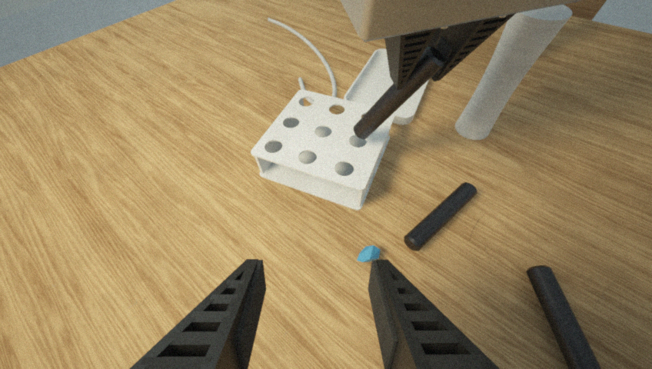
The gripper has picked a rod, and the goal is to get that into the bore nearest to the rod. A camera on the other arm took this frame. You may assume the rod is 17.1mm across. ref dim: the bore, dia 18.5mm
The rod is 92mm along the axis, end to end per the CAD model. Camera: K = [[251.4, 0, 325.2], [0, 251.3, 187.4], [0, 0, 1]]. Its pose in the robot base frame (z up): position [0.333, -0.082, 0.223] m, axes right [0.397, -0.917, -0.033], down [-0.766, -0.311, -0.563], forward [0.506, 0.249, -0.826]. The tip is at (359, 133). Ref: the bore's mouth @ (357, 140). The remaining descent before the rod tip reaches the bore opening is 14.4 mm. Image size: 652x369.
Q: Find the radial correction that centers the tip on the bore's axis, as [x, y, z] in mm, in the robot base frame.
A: [3.4, 1.8, 0.0]
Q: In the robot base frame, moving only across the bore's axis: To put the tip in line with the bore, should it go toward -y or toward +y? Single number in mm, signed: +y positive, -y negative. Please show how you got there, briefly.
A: Move to the right ≈ -0.8 mm, along [0.26, -0.97, 0.00]
Move further from the camera ≈ 3.8 mm, along [0.97, 0.26, 0.00]
y: -0.8 × -0.97 + 3.8 × 0.26 = 1.8 mm
So: 1.8
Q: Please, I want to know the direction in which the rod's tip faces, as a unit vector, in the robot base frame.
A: [-0.10, 0.50, -0.86]
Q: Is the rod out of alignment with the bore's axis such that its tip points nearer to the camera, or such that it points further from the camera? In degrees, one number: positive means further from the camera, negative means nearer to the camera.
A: 2
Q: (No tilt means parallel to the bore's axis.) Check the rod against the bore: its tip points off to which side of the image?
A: Left
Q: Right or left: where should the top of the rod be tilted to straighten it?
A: left
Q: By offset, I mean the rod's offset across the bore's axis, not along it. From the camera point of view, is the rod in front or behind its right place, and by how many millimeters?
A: In front, 3.8 mm
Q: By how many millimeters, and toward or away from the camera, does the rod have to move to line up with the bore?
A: 3.8 mm away from the camera.
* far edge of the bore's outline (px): (358, 134)
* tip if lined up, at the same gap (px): (358, 130)
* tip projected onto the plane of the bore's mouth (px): (358, 143)
